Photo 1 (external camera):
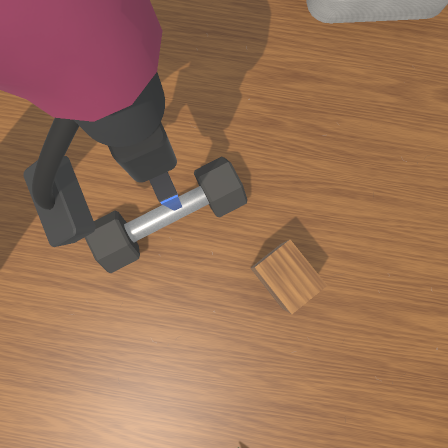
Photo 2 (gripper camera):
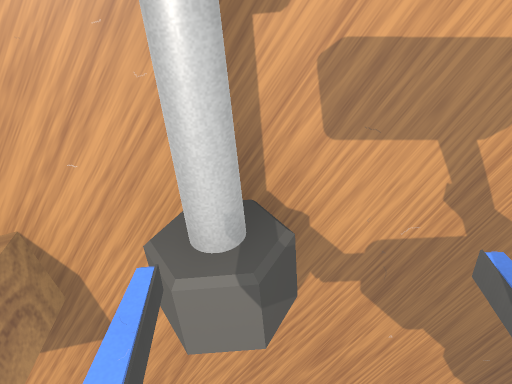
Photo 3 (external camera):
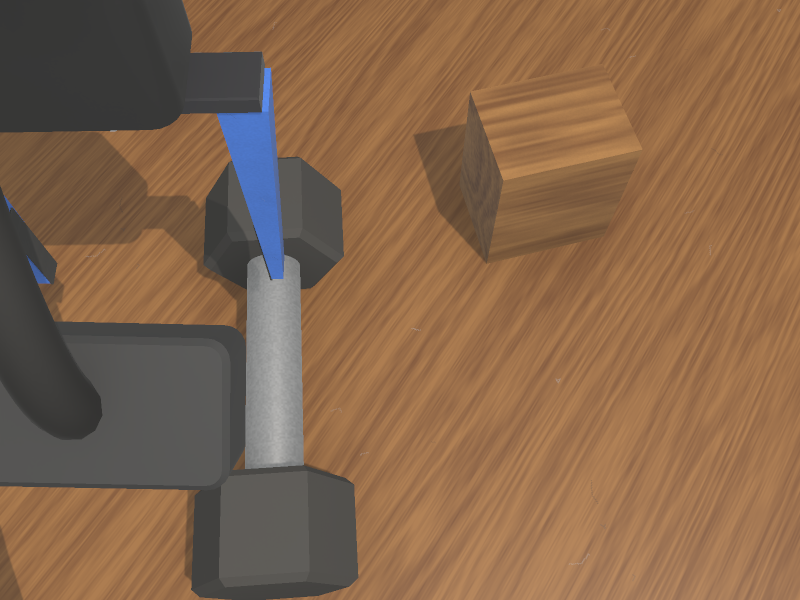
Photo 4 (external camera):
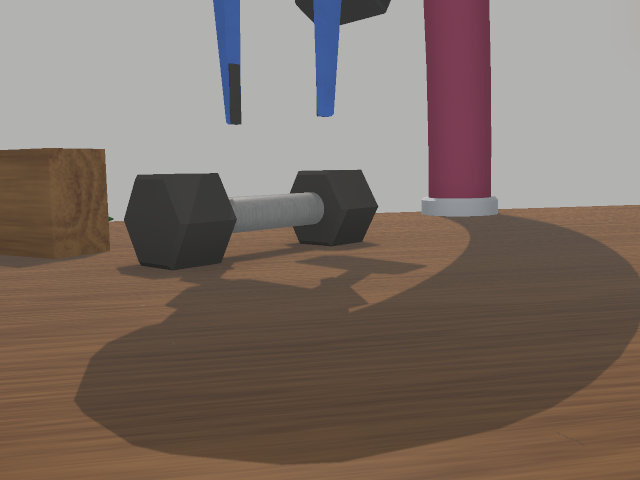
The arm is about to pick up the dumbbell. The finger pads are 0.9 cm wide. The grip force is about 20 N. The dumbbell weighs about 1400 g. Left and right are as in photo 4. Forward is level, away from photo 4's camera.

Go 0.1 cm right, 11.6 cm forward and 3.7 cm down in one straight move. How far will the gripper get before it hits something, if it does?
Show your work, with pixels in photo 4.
Path of the gripper's tip: (276, 120) to (287, 177)
Height above the table: 8.8 cm to 5.1 cm
After 10.5 cm, a finger hits the dumbbell at (322, 170).
Answer: About 10.5 cm
